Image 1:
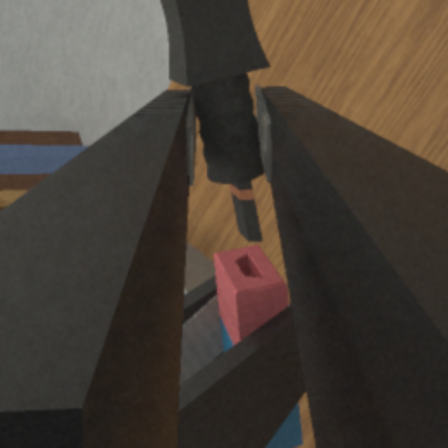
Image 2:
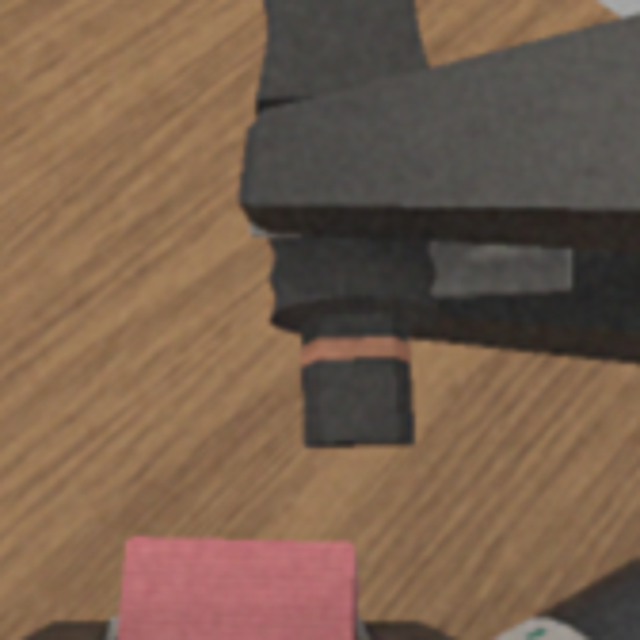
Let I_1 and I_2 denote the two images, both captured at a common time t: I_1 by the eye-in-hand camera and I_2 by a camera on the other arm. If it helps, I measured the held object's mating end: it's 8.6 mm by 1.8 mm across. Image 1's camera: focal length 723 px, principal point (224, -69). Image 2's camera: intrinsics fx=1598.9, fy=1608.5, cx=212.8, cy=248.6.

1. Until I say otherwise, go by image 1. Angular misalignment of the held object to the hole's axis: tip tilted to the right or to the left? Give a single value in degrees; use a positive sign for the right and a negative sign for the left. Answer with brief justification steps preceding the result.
Tip at (249, 235)
30 mm back along its center line: (212, 49)
If it were straight, that would be at (230, 47)
The difference has a component of 17.4 px to the left
At about 6.21 px/mm, that's 17.4 / 6.21 = 2.8 mm
Its rear end leans asin(2.8 / 30) = 5° that way, so its tip points to the right
Answer: +5
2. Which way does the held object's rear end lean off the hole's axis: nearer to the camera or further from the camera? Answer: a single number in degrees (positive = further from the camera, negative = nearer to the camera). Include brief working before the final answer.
Tip at (249, 235)
30 mm back along its center line: (212, 49)
If it were straight, that would be at (230, 47)
The difference has a component of 1.2 px further from the camera
At about 0.87 px/mm, that's 1.2 / 0.87 = 1.4 mm
Its rear end leans asin(1.4 / 30) = 3° that way, so its tip points nearer to the camera
Answer: +3
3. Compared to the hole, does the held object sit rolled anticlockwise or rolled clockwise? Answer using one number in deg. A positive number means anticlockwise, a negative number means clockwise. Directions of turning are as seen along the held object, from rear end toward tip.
+3
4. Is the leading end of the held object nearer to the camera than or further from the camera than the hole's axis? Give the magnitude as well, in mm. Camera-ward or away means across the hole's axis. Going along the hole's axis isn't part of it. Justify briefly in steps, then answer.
Image 1: tip at (249, 235), hole at (247, 266)
Image 2: tip at (360, 444), hole at (245, 555)
Let g be the gap along the axis, d the offset away from image 1's camera, and s the offset to the right in image 1
s ≈ 0.7 mm
In image 1 it looks 4.4 mm out along the axis: 0.92 g + 0.4 d = 4.4
In image 2 it looks 8.2 mm across the axis (right is positive): -0.94 d + 0.33 s = 8.2
Solving: g = 8.5 mm, d = -8.5 mm
Answer: 8.5 mm nearer
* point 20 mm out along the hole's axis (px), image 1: (236, 149)
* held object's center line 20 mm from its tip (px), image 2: (348, 202)
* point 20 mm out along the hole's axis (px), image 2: (259, 310)
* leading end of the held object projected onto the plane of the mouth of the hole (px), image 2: (357, 554)
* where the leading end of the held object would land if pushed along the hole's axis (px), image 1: (254, 289)
